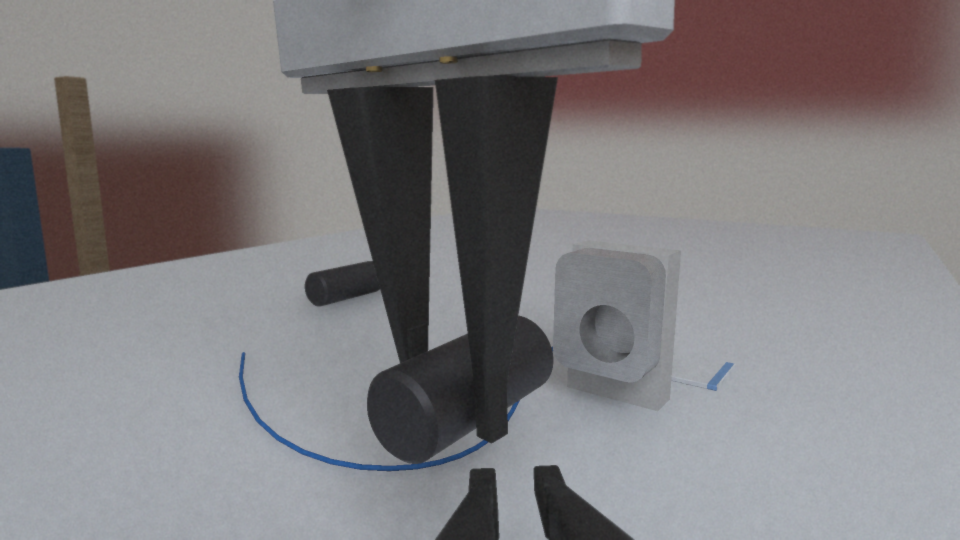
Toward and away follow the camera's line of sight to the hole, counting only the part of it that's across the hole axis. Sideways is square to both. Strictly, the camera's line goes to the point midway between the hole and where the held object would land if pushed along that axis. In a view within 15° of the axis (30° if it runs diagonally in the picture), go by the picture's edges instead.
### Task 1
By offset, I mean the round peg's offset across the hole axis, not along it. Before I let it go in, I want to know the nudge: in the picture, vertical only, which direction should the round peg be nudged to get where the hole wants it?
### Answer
Down

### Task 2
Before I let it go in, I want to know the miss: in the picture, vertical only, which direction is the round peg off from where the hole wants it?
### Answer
Up

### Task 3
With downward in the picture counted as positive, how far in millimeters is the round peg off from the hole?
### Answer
-11 mm

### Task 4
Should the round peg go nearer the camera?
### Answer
No

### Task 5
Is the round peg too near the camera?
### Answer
Yes

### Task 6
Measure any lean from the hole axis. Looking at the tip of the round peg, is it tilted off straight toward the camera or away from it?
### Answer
Toward
